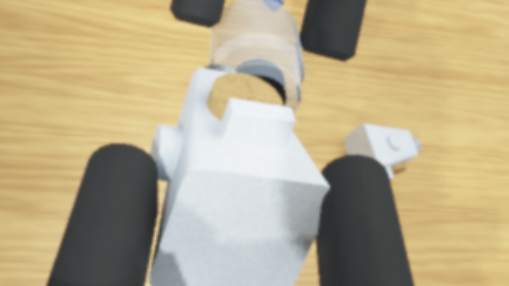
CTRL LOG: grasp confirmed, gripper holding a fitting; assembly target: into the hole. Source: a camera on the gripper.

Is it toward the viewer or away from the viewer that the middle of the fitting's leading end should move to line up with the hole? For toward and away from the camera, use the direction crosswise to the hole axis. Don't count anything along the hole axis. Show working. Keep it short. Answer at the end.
Tip at (215, 84), hole at (258, 98)
Gap along the axis ≈ 1.1 mm
Pushed straight in, it lands at (215, 80)
Its miss has a component of 19.1 px toward the viewer
Scale that way ≈ 4.08 px/mm
Offset = 19.1 / 4.08 = 4.7 mm
Final answer: away

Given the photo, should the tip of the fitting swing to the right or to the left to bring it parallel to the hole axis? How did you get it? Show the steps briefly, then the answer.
Tip at (215, 84)
30 mm back along its center line: (235, 207)
If it were straight, that would be at (212, 210)
The difference has a component of 23.2 px to the right
At about 6.61 px/mm, that's 23.2 / 6.61 = 3.5 mm
Its tail end leans asin(3.5 / 30) = 7° that way, so its tip points to the left
Final answer: right

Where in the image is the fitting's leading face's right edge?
(239, 81)

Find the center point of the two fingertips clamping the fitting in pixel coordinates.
(237, 185)

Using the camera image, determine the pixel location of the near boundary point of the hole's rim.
(258, 75)

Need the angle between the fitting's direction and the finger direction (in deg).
10

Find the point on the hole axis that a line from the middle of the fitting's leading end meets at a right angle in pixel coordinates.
(258, 102)
